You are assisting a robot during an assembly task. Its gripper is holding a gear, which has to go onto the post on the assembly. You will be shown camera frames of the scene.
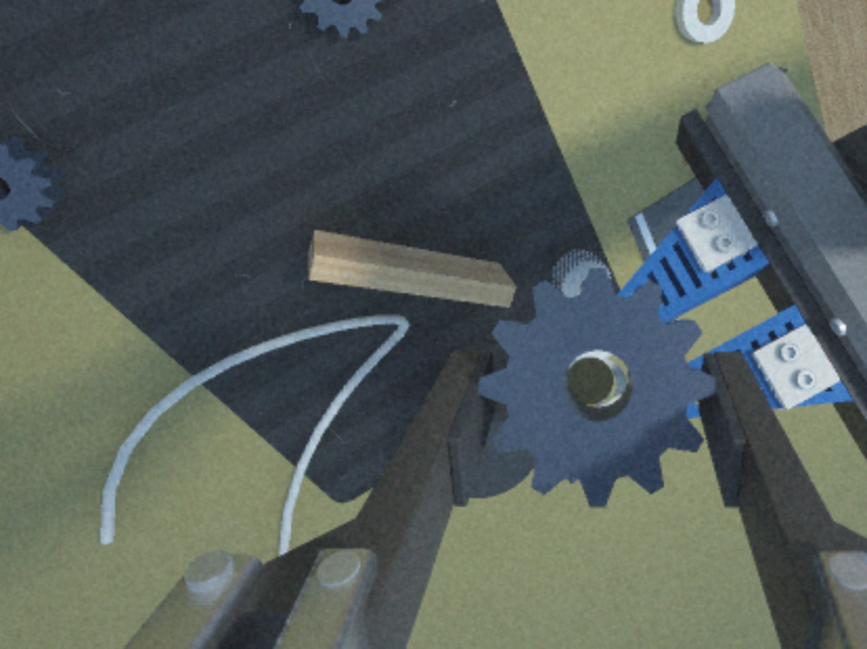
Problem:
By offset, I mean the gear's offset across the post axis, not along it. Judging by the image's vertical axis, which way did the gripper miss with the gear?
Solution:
Up

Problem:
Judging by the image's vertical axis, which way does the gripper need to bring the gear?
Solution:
Down

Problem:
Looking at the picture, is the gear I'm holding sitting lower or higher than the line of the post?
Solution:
higher

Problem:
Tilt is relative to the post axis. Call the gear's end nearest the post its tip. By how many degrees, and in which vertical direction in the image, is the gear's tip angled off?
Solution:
8° up

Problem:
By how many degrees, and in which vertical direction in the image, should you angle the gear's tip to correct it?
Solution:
8° down

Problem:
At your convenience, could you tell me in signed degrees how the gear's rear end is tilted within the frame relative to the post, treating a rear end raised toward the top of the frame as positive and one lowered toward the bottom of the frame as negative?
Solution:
-8°

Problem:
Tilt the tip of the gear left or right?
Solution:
Right

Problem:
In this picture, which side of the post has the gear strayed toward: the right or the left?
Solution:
It has strayed toward the right.

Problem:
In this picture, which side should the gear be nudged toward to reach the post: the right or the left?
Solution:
It should be nudged toward the left.
